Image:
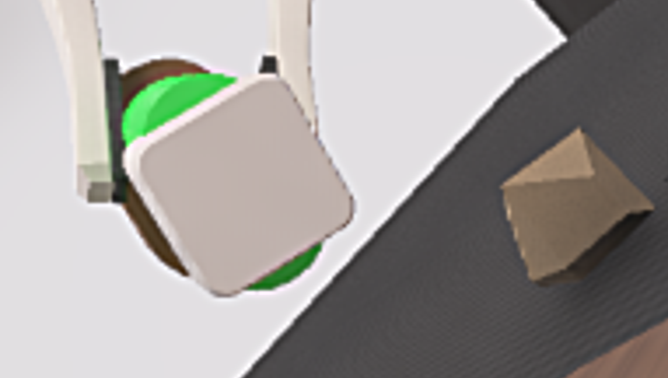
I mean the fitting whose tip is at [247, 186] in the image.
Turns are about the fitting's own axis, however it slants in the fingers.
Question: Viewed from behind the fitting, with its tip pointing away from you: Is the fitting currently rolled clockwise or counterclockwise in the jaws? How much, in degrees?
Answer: Clockwise, 29°
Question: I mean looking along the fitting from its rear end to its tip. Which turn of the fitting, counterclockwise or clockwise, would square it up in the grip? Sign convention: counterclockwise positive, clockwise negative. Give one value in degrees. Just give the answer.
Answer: 29
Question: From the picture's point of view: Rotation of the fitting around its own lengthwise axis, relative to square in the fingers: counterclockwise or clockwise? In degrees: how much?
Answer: Counterclockwise, 29°
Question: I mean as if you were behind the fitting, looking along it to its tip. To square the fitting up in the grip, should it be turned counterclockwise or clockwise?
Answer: Counterclockwise
